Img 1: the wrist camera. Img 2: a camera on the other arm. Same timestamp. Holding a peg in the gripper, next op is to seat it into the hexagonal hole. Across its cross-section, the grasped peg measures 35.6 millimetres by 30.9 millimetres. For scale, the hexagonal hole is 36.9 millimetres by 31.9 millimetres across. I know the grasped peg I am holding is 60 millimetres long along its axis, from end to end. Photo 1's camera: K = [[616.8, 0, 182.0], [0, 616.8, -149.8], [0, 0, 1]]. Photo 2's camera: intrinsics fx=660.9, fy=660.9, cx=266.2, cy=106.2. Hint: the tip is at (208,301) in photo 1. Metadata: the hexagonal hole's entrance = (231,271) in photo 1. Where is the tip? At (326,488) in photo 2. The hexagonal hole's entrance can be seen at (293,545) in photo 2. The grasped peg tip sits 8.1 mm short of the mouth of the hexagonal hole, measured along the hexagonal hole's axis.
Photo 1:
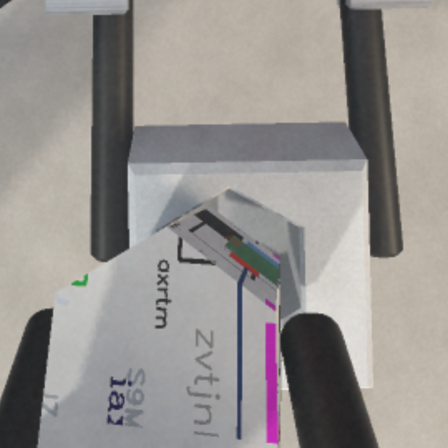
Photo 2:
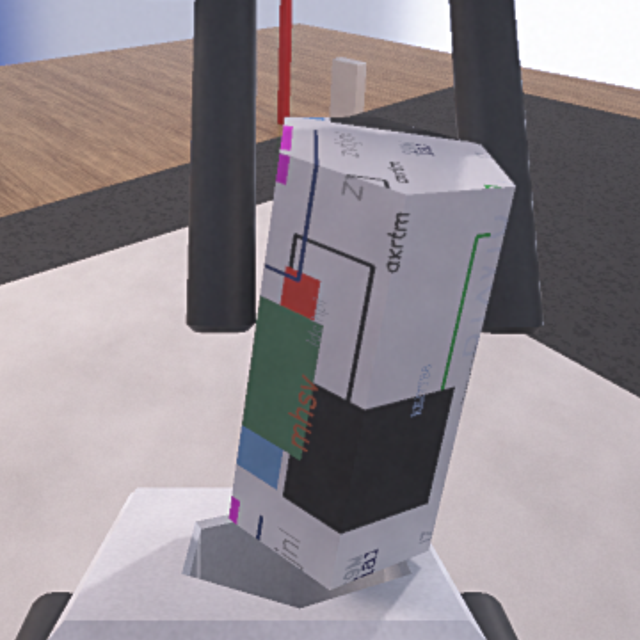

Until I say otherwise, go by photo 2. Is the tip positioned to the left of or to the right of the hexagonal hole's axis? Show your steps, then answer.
Tip at (326,488), hexagonal hole at (293,545)
Gap along the axis ≈ 8.1 mm
Pushed straight in, it lands at (327,542)
Its miss has a component of 33.8 px to the right
Scale that way ≈ 6.17 px/mm
Offset = 33.8 / 6.17 = 5.5 mm
So: right
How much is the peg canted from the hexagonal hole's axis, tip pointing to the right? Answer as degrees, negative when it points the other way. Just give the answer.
-9
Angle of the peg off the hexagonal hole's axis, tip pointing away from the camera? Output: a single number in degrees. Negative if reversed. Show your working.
If it were straight, the peg would be seen about 73° from end-on
It's seen about 47° from end-on
Its tail end leans 73 - 47 = 26° nearer to the camera, so its tip points further from the camera
So: +26
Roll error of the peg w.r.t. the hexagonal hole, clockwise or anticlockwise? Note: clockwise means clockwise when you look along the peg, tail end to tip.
clockwise
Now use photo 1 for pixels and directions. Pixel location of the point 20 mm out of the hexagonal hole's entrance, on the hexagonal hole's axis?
(238,340)
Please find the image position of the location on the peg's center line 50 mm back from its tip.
(170,364)
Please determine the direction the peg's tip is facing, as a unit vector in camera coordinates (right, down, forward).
[0.15, 0.46, 0.88]
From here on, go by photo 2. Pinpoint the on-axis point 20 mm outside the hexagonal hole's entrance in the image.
(292,412)
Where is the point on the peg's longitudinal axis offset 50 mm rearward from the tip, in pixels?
(377,210)
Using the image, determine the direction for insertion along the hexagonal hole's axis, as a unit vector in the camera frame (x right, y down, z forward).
[0.00, 0.98, -0.22]
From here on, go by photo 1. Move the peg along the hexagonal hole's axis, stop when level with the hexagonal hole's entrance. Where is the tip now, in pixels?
(207,276)
